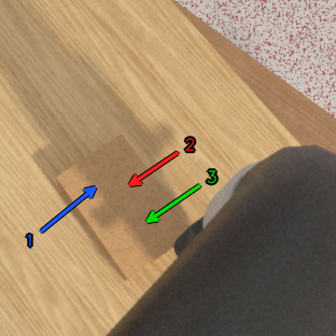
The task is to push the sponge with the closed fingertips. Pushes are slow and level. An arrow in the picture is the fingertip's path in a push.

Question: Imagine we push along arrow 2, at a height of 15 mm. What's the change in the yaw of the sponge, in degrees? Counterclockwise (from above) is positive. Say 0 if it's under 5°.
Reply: 13
